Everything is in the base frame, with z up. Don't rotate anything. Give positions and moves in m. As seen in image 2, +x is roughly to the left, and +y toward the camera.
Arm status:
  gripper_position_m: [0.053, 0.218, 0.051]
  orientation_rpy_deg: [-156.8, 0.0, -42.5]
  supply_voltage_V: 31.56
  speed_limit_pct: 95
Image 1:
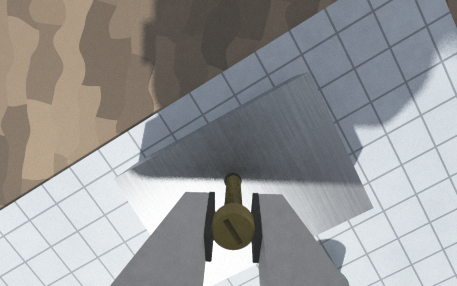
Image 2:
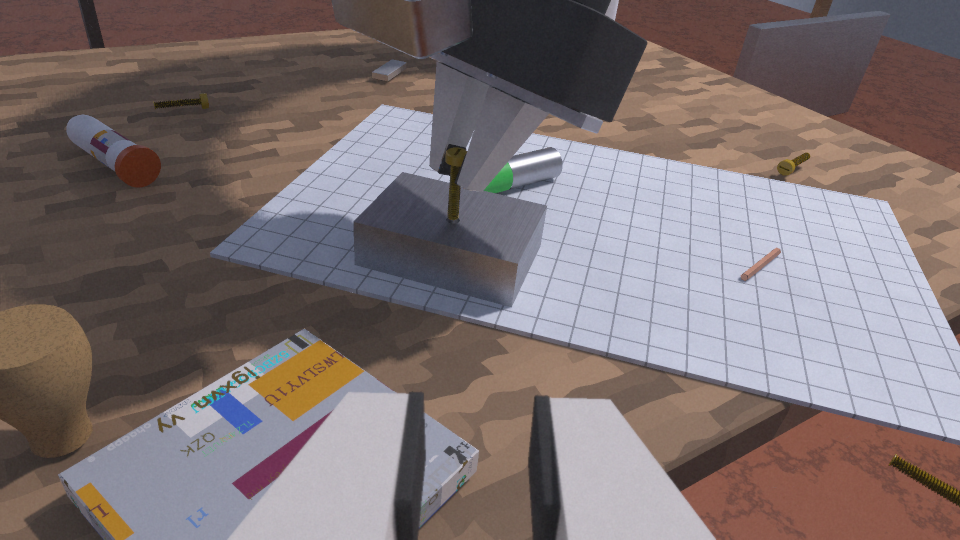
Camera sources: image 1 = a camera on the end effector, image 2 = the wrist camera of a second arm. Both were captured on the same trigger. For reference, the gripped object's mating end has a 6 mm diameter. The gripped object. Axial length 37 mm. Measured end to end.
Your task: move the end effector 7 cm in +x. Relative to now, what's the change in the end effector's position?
[0.070, 0.000, 0.000]
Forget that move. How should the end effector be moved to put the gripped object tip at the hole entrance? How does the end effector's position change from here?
[0.000, 0.000, -0.001]
